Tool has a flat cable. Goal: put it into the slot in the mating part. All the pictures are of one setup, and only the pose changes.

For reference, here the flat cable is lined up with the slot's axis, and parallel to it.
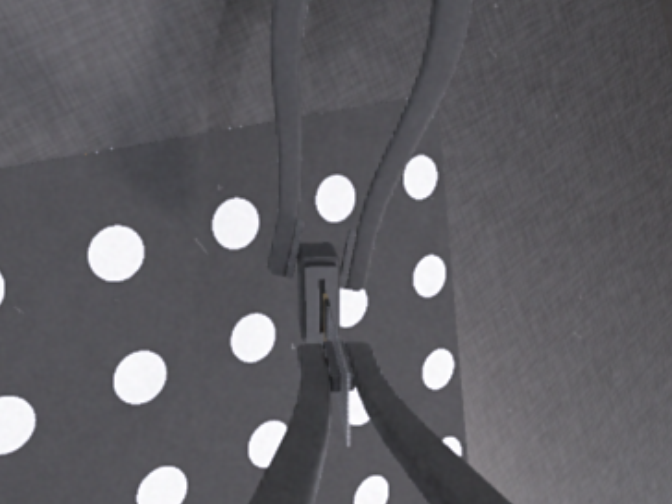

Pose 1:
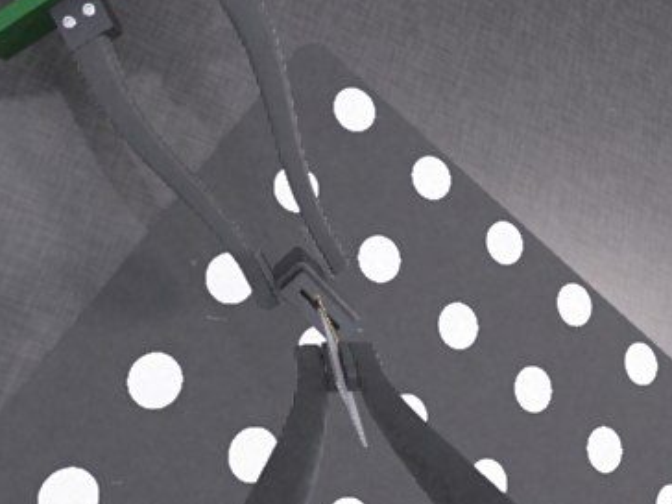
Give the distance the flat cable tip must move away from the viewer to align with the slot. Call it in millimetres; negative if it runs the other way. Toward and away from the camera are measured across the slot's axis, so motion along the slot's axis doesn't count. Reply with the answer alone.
1.6
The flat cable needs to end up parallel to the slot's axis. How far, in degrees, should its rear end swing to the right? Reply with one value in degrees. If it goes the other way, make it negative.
0
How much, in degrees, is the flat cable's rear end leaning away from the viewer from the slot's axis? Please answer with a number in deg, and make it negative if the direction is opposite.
1
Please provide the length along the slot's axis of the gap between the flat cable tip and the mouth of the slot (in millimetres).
11.4 mm

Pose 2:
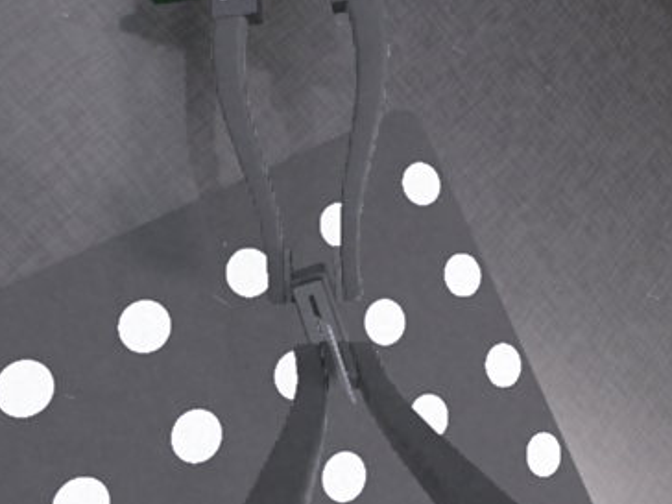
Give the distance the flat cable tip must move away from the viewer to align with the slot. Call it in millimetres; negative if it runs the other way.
-0.6
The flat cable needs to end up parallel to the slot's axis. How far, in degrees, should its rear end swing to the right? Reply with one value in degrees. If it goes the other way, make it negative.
-3
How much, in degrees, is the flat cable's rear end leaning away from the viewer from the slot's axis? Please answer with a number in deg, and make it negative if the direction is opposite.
-14
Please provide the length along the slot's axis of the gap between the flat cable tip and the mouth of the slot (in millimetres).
23.2 mm
